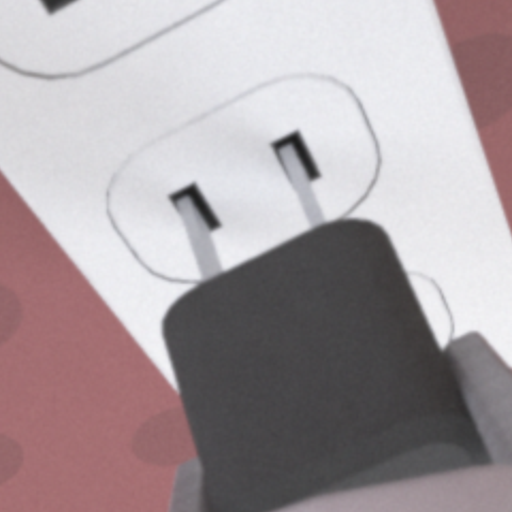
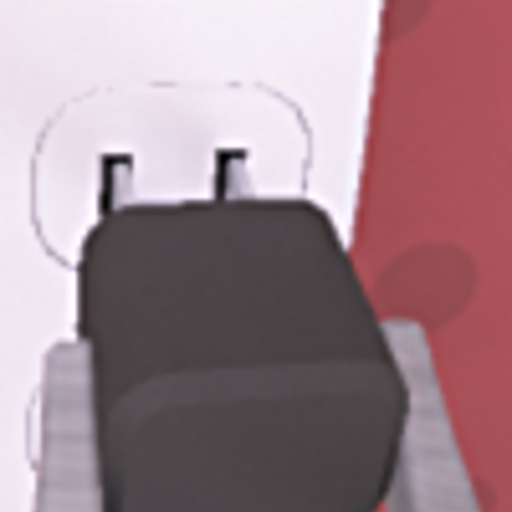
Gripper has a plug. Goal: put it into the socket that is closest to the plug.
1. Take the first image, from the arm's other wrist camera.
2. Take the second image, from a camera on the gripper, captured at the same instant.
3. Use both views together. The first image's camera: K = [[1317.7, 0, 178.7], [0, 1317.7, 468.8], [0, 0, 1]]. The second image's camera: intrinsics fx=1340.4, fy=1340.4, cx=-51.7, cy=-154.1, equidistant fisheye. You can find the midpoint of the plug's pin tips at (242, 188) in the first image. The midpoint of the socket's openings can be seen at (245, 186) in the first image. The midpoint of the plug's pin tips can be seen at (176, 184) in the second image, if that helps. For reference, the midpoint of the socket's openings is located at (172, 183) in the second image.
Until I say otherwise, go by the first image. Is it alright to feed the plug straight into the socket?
Yes. It's lined up and straight, so guide it straight in.
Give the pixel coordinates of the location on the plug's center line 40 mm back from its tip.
(348, 468)
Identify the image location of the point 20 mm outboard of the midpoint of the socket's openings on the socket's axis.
(294, 314)
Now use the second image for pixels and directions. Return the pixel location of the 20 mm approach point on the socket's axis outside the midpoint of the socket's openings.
(201, 289)
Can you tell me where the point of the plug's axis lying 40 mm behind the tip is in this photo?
(244, 425)
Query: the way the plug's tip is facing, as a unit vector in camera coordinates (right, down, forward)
[0.00, -0.29, 0.96]
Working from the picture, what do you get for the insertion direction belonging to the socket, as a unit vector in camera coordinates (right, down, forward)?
[0.00, -0.29, 0.96]
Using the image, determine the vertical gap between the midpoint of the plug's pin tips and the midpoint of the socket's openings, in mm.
0.1 mm
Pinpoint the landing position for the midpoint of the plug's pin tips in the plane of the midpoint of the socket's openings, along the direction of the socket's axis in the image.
(176, 183)
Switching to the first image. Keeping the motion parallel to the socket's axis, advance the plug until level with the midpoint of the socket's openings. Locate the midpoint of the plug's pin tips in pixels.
(241, 188)
